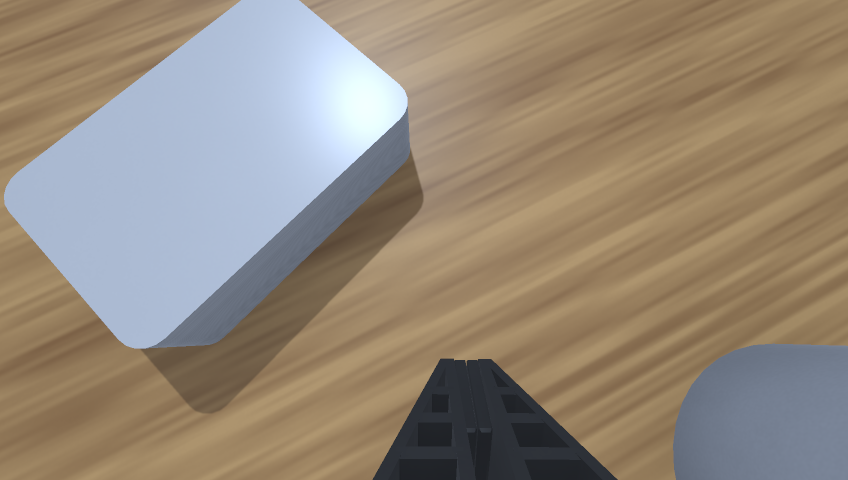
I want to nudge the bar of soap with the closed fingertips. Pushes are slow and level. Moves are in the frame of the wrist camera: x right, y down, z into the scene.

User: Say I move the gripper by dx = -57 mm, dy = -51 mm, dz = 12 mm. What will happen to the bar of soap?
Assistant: It slides along with almost no turn.

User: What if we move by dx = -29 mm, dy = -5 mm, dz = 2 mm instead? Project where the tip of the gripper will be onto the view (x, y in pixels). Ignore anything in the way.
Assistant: [334, 355]

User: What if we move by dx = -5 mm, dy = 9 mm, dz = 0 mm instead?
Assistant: [443, 420]
